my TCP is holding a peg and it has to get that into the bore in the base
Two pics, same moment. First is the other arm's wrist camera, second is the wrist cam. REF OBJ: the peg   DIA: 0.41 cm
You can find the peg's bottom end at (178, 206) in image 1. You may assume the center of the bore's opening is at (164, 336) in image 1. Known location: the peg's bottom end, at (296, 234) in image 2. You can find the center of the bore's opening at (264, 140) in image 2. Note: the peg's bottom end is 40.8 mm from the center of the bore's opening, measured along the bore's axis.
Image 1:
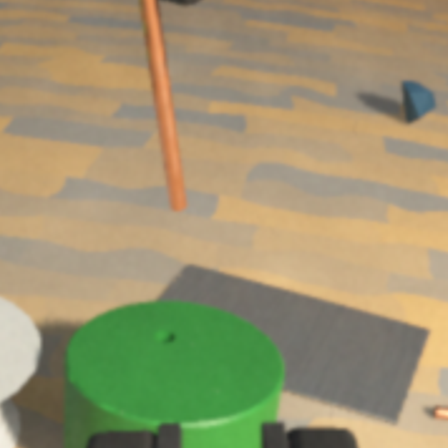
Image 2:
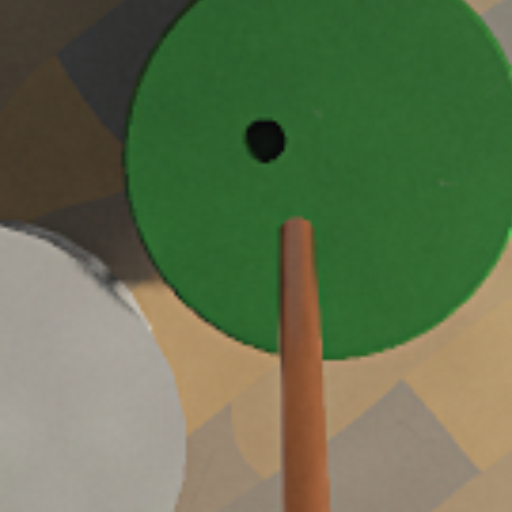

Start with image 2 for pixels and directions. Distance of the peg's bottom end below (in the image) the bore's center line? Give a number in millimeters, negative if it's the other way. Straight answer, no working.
3.0
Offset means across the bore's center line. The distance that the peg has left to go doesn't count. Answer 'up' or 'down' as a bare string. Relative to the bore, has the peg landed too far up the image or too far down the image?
down
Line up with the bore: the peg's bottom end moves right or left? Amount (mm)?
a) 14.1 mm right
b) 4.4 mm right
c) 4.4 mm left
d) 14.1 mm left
c
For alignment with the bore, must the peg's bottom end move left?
Yes
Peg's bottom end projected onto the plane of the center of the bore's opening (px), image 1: (167, 348)
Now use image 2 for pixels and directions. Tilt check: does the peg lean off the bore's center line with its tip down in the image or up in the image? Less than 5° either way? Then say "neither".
Up
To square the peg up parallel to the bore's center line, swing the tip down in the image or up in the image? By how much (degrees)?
Down, 16°
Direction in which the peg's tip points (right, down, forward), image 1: [0.10, 0.65, 0.75]
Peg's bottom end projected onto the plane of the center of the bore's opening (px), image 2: (296, 162)
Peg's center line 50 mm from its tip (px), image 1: (151, 18)
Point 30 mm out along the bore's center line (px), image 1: (171, 235)
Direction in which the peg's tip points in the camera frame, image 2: [-0.01, -0.66, 0.75]
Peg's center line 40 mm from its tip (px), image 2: (304, 465)
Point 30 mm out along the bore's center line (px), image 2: (258, 187)
